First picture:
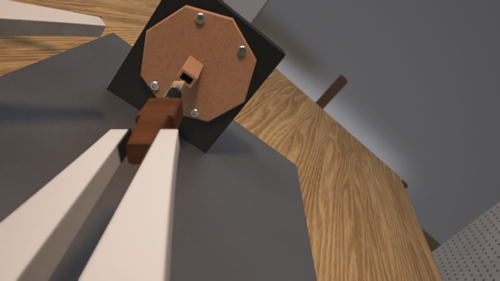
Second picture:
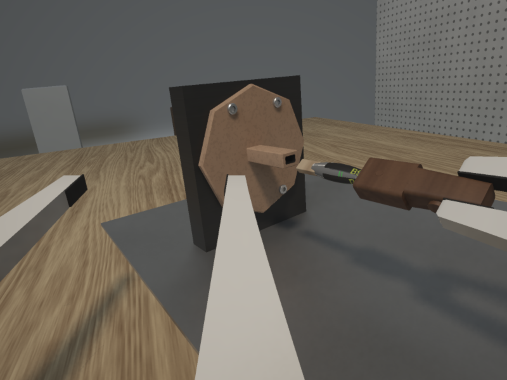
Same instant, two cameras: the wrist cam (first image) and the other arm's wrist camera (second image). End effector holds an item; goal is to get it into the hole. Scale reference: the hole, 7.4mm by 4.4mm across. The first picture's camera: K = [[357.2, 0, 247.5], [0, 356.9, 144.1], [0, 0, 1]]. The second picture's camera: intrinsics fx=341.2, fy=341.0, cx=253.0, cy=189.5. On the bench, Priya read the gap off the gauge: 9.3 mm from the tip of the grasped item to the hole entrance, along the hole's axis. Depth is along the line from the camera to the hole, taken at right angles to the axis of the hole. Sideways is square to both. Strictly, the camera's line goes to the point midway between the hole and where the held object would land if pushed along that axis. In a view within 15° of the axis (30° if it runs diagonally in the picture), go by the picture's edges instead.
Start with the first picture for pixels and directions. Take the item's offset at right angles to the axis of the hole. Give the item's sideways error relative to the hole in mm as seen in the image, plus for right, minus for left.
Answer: -1.9 mm
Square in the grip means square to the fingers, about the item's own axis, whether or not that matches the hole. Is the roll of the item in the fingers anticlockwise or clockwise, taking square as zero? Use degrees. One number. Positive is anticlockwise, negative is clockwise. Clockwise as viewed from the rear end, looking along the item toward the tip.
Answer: 0.0
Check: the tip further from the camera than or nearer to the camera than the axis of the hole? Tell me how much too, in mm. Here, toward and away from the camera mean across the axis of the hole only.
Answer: 1.6 mm further
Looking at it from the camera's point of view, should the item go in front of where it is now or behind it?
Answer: front
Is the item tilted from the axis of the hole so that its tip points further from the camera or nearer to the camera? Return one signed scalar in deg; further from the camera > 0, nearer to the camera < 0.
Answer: -0.1
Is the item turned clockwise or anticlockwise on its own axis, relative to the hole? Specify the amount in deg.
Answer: 37.6° anticlockwise
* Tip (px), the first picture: (179,83)
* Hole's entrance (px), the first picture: (186,78)
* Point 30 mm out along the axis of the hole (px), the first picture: (177,95)
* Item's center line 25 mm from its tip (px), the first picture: (171,98)
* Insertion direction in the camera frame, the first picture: [0.00, -0.46, 0.89]
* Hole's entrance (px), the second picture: (290,159)
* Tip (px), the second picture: (300,165)
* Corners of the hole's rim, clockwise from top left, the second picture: (285,156), (295,153), (295,162), (285,164)
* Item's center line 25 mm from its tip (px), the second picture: (339,173)
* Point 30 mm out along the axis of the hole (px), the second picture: (334,167)
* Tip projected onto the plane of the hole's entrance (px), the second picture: (288,163)
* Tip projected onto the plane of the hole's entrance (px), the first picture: (182,79)
